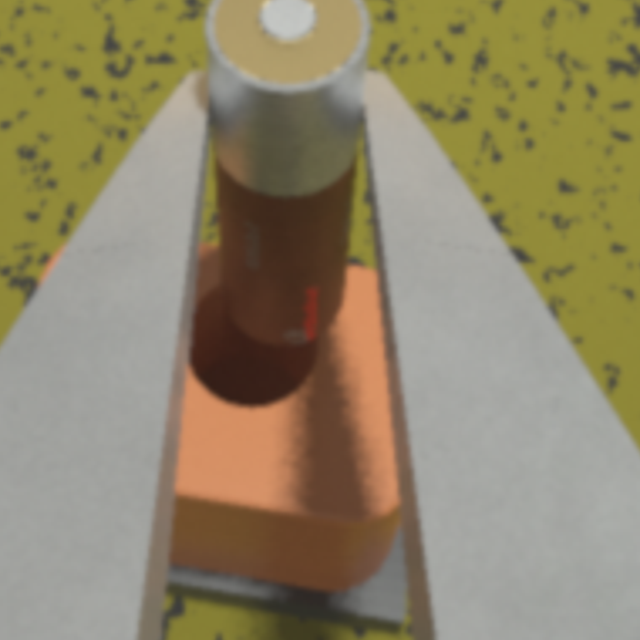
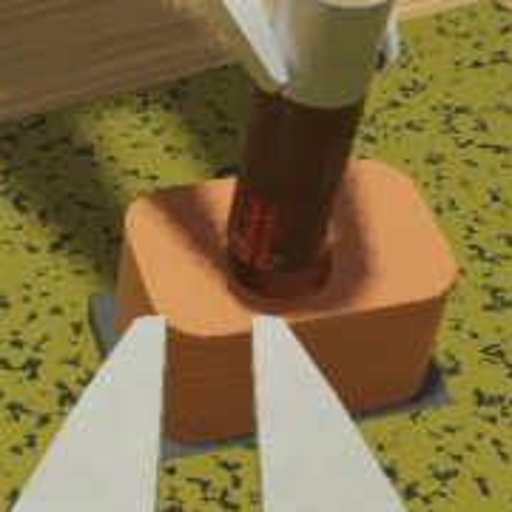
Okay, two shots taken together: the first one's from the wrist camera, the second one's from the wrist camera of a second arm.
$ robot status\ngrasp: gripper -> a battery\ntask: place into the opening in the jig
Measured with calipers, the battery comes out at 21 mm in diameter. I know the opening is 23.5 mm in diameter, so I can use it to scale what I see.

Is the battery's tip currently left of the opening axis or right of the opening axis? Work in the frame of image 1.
Right
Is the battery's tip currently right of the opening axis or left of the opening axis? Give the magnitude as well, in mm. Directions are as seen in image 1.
Right, 4.6 mm
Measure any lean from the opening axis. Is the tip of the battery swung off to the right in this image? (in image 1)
Yes.
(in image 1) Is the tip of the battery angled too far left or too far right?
Too far right
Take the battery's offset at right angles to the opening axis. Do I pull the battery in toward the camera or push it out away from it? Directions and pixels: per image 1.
Pull it in toward the camera, 4.0 mm.
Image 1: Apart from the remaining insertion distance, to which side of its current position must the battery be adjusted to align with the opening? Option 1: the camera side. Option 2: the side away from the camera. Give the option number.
1
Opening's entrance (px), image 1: [251, 339]
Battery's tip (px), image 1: [283, 285]
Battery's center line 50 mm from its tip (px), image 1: [286, 113]
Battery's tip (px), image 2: [275, 236]
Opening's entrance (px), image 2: [279, 259]
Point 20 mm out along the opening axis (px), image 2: [292, 194]
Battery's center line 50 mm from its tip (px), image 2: [321, 53]
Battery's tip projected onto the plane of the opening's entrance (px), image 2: [266, 277]
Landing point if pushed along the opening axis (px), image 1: [280, 319]
